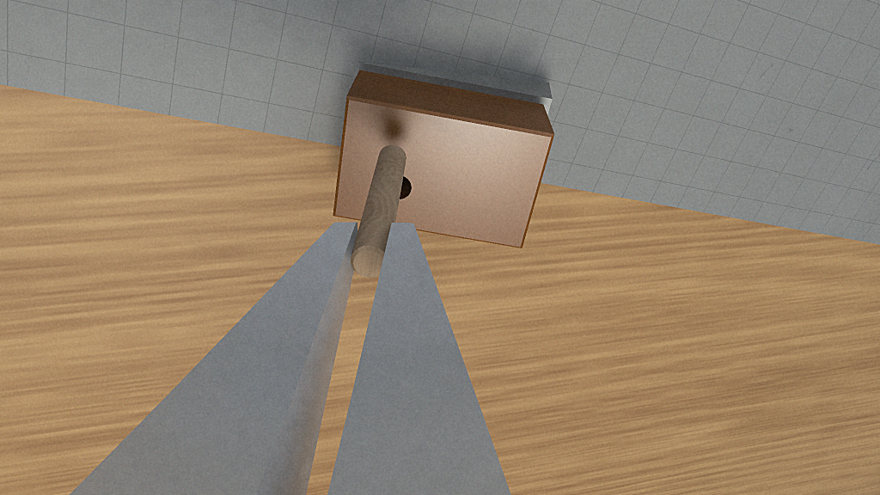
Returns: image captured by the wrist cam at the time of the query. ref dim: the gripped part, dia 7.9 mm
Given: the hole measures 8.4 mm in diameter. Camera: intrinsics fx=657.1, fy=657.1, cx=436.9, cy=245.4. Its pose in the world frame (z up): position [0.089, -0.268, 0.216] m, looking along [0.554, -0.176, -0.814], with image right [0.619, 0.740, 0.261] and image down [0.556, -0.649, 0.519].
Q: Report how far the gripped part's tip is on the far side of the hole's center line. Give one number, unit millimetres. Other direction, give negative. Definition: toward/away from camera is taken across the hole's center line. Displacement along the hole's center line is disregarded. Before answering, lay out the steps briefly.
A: Tip at [392, 156], hole at [398, 187]
Gap along the axis ≈ 11.7 mm
Pushed straight in, it lands at [395, 142]
Its miss has a component of 43.4 px nearer to the camera
Scale that way ≈ 3.0 px/mm
Offset = 43.4 / 3.0 = 14.5 mm
Final answer: -14.5

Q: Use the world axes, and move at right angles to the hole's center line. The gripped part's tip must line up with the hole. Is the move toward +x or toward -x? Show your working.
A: Move to the right ≈ 3.4 mm, along [0.76, 0.58, 0.29]
Move further from the camera ≈ 14.5 mm, along [0.61, -0.79, -0.01]
x: 3.4 × 0.76 + 14.5 × 0.61 = 11.4 mm
Final answer: +x

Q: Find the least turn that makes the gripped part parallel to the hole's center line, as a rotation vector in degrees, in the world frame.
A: [0, 0, 0]

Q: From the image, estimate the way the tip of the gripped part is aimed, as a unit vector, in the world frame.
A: [0.22, 0.18, -0.96]

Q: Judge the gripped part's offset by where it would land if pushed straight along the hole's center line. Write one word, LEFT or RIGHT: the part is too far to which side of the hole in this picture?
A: LEFT

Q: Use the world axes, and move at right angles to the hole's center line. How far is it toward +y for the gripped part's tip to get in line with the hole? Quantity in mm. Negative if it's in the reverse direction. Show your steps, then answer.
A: Move to the right ≈ 3.4 mm, along [0.76, 0.58, 0.29]
Move further from the camera ≈ 14.5 mm, along [0.61, -0.79, -0.01]
y: 3.4 × 0.58 + 14.5 × -0.79 = -9.5 mm
Final answer: -9.5
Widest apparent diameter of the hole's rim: 27 px
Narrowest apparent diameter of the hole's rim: 24 px
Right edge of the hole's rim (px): [411, 190]
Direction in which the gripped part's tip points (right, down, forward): [0.02, -0.49, 0.87]
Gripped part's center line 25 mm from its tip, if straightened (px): [384, 193]
